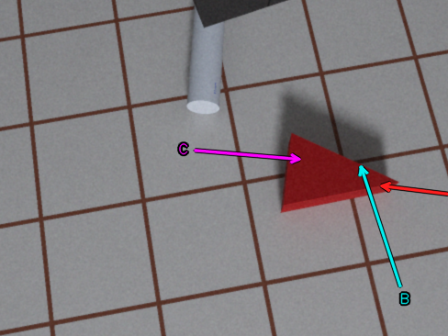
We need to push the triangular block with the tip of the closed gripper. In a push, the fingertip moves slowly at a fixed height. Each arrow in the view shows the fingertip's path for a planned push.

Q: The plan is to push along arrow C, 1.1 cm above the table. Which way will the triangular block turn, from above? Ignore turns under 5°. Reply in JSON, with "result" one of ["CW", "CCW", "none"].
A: {"result": "CW"}
